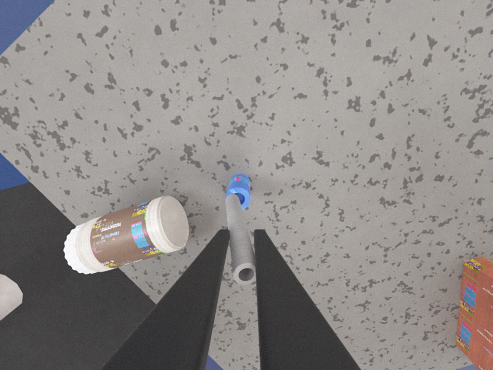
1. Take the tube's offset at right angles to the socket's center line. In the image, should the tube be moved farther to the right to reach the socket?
Yes
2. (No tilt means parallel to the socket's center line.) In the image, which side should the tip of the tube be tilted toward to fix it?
Right
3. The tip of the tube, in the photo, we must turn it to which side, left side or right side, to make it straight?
right
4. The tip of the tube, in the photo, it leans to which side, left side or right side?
left
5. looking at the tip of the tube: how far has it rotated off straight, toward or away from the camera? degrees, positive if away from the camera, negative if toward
+2°
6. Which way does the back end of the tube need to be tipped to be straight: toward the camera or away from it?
The back end needs to be tipped away from the camera.
